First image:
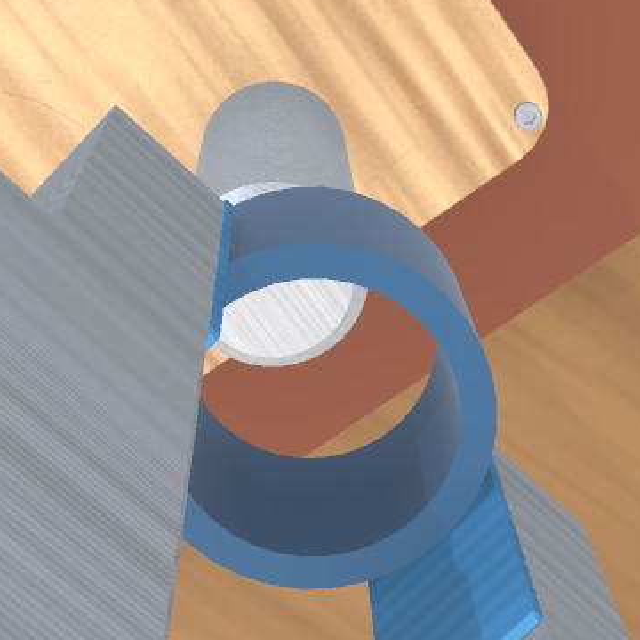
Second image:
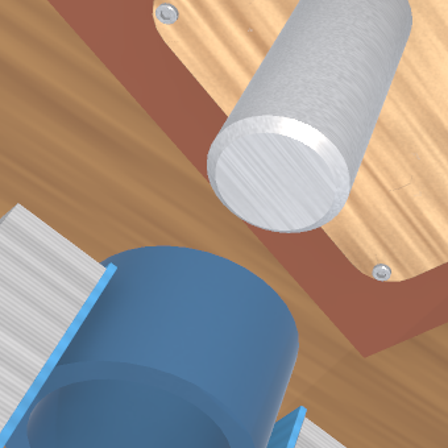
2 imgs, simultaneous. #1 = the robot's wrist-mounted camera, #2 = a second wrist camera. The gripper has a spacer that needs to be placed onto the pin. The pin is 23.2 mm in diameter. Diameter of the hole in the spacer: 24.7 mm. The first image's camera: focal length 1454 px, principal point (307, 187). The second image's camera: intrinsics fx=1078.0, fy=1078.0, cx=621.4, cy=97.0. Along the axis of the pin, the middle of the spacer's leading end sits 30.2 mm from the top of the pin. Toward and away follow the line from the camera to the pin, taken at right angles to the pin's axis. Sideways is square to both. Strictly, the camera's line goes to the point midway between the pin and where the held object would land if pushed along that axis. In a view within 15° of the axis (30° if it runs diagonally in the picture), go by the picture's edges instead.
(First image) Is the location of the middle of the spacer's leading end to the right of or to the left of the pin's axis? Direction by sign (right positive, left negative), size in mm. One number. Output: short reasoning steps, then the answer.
Leading end at (310, 339), pin at (272, 281)
Gap along the axis ≈ 30.2 mm
Pushed straight on, it lands at (305, 245)
Its miss has a component of 33.6 px right
Scale that way ≈ 8.48 px/mm
Offset = 33.6 / 8.48 = 4.0 mm
Answer: +4.0

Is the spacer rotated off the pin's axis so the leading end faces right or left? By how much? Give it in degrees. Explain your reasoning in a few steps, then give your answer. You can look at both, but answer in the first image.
Leading end at (310, 339)
20 mm back along its center line: (313, 417)
If it were straight, that would be at (315, 426)
The difference has a component of 1.5 px left
At about 11.88 px/mm, that's 1.5 / 11.88 = 0.1 mm
Its back end leans asin(0.1 / 20) = 0° that way
Answer: 0°

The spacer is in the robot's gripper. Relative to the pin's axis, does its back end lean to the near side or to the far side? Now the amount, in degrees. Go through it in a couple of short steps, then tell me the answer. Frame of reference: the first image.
Leading end at (310, 339)
20 mm back along its center line: (313, 417)
If it were straight, that would be at (315, 426)
The difference has a component of 9.0 px to the near side
At about 10.98 px/mm, that's 9.0 / 10.98 = 0.8 mm
Its back end leans asin(0.8 / 20) = 2° that way, so its leading end points to the far side
Answer: near side, 2°

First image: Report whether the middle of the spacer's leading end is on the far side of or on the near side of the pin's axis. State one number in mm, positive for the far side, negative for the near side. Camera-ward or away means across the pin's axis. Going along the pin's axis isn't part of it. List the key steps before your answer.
The first image: leading end at (310, 339), pin at (272, 281)
The second image: leading end at (188, 329), pin at (275, 183)
Let g be the gap along the axis, d the offset away from the first image's camera, and s the offset to the right in the first image
s ≈ 4.0 mm
In the first image it looks 5.6 mm out along the axis: 0.33 g + 0.94 d - 0.03 s = 5.6
In the second image it looks 23.1 mm out along the axis: 0.62 g - 0.72 d + 0.31 s = 23.1
Solving: g = 30.1 mm, d = -4.5 mm
Answer: -4.5
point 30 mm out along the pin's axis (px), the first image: (270, 381)
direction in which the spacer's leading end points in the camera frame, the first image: [-0.01, -0.22, 0.97]
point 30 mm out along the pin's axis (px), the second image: (214, 306)
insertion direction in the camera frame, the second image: [0.00, -0.50, 0.87]
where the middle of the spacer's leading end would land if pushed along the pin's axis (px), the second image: (252, 202)

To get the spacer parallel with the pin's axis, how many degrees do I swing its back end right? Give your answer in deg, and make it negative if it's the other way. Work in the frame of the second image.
-1
